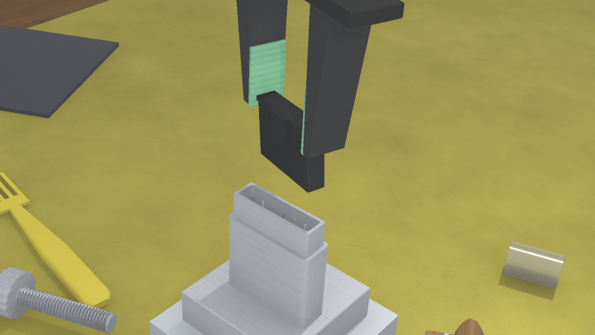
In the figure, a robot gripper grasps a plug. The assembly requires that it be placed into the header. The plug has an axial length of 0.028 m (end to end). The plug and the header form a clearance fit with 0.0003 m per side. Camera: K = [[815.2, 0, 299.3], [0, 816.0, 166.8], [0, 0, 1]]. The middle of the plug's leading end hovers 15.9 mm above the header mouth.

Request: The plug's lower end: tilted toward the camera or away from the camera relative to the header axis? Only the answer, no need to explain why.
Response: Toward

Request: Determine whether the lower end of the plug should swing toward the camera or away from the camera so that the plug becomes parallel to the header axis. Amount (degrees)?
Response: 3° away

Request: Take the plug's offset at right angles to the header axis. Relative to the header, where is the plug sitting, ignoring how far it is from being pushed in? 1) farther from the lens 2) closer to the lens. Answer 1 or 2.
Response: 1

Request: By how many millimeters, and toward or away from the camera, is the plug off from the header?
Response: 5.7 mm away from the camera.

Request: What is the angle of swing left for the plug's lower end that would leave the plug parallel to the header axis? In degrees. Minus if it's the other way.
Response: 4

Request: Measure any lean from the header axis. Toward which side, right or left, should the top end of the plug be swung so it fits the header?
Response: right

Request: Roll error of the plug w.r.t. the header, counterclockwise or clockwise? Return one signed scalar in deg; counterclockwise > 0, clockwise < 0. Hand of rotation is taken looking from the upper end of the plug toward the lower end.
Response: -18

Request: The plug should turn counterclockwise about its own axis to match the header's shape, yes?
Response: Yes
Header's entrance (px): [278, 207]
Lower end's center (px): [291, 169]
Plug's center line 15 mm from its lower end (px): [290, 138]
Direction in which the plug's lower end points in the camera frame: [0.01, 0.86, 0.51]
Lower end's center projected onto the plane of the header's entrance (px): [289, 200]
